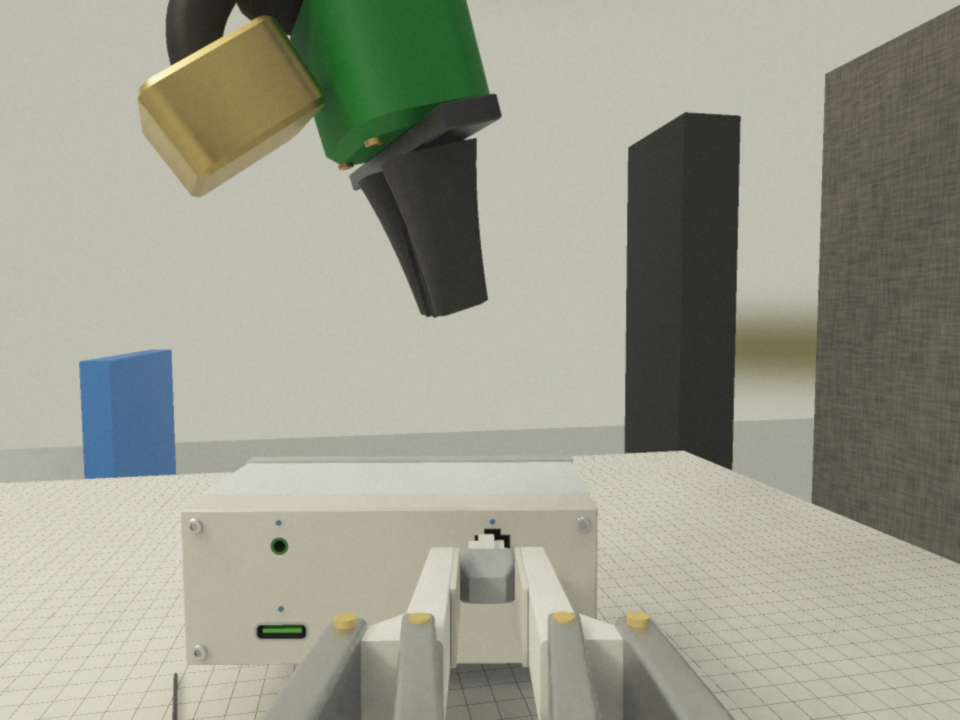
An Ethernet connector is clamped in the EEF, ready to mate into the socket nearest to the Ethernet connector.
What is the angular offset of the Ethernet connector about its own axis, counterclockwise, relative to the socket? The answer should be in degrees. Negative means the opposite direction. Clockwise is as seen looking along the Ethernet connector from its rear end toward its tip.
0
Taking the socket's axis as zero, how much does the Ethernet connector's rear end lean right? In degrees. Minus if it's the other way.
0
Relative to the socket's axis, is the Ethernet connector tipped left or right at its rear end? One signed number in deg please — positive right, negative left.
0
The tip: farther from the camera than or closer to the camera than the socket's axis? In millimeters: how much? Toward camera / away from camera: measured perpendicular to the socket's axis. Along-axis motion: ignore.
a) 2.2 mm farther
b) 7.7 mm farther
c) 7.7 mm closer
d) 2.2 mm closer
d
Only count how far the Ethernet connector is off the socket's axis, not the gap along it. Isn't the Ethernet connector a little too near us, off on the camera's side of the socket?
Yes
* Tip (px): [486, 550]
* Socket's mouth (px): [492, 545]
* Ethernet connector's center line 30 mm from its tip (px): [487, 587]
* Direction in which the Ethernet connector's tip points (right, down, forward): [0.00, -0.07, 1.00]
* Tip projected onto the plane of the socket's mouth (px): [485, 539]
